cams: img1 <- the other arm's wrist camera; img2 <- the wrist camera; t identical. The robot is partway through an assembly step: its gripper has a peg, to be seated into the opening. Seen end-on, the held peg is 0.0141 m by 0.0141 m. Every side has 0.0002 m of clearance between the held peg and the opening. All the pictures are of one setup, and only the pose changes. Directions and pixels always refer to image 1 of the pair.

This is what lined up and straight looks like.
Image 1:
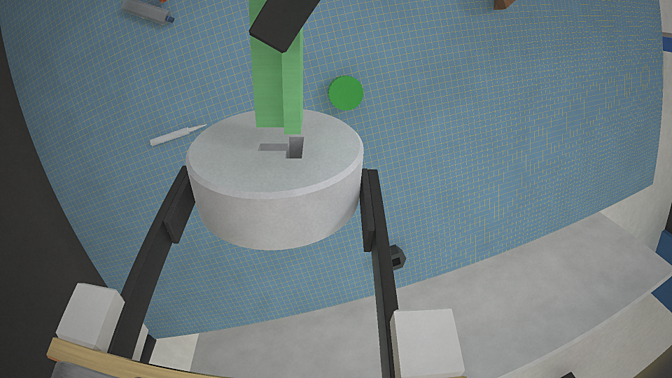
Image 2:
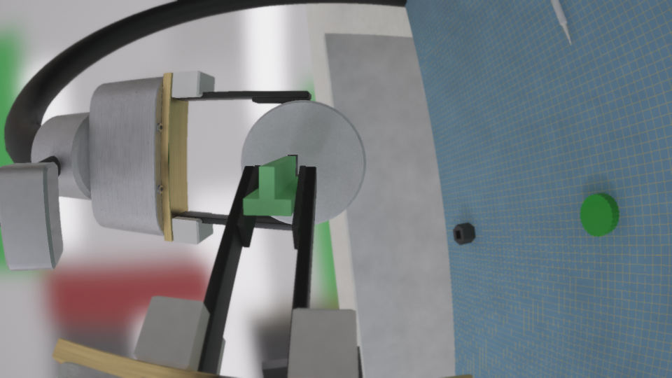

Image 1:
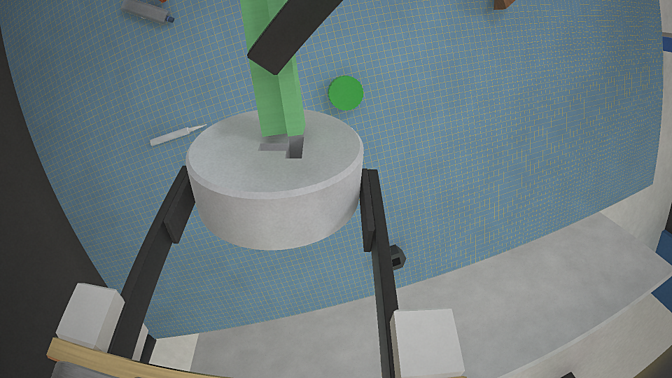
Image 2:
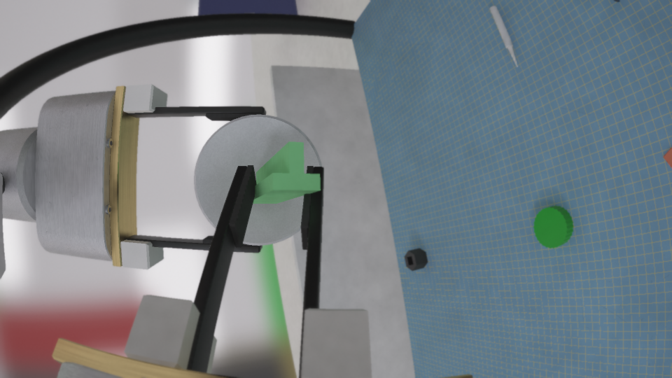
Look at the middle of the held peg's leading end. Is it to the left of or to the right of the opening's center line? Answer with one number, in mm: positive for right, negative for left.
1.2
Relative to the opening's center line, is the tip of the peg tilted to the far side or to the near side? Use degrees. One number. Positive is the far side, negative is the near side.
-14
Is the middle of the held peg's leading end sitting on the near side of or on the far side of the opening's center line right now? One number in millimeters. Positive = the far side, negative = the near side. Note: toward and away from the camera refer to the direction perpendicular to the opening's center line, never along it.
6.0
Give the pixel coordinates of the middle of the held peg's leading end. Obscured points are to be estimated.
[283, 132]
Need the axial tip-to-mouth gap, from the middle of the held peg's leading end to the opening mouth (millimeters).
2.3 mm

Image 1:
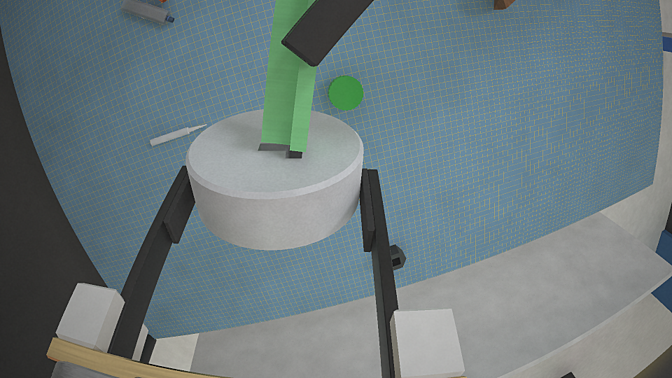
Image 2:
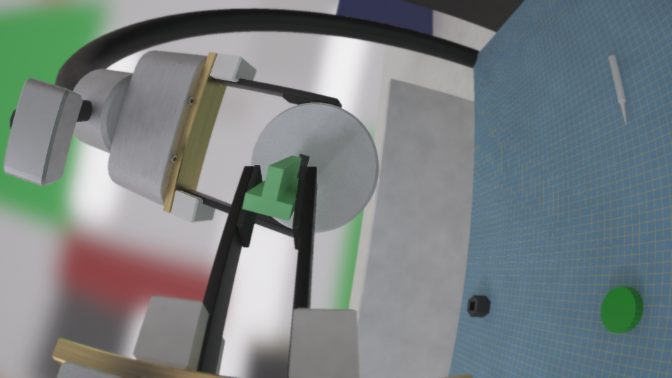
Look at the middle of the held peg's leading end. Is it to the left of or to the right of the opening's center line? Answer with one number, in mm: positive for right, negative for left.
1.2
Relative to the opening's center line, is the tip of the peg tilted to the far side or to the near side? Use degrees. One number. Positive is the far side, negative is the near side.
-9
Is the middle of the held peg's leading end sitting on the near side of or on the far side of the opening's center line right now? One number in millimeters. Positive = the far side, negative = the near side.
-2.7
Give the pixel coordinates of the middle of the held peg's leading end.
[284, 142]
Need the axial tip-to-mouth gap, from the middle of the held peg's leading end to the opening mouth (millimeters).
3.1 mm

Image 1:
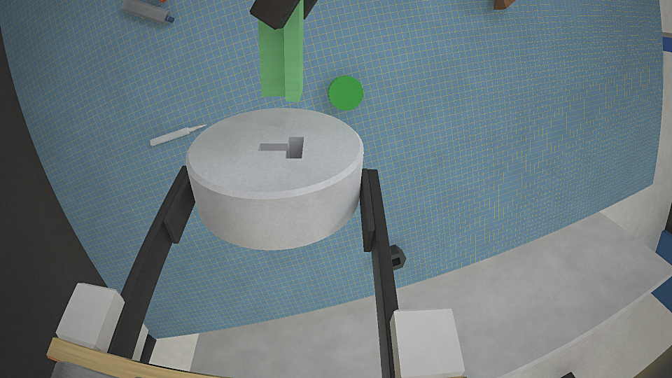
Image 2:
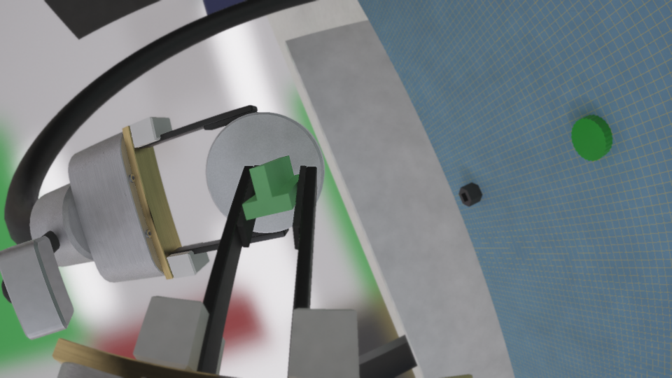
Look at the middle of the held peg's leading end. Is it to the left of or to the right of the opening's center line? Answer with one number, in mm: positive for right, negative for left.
1.2
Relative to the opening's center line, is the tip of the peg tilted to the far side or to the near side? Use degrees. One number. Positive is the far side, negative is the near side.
0
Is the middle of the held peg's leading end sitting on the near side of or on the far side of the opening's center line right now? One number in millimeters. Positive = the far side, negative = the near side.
18.9
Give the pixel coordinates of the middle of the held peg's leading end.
[282, 94]
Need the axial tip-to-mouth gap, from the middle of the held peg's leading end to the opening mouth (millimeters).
11.2 mm

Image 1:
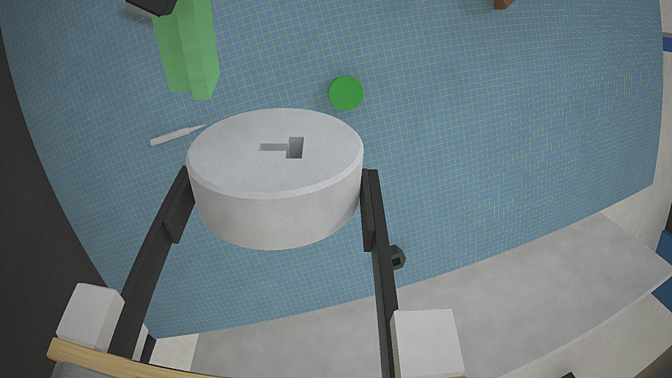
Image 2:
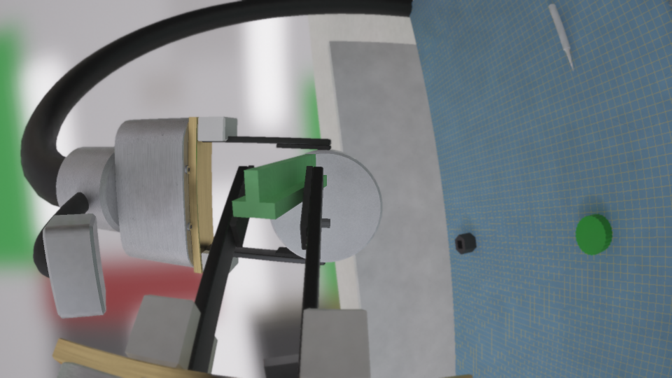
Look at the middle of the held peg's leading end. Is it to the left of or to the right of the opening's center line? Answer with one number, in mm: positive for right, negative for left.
-25.4
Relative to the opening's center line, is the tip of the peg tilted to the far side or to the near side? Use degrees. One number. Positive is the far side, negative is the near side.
14
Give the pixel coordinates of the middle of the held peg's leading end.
[193, 87]
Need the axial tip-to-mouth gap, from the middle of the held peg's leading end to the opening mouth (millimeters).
22.0 mm
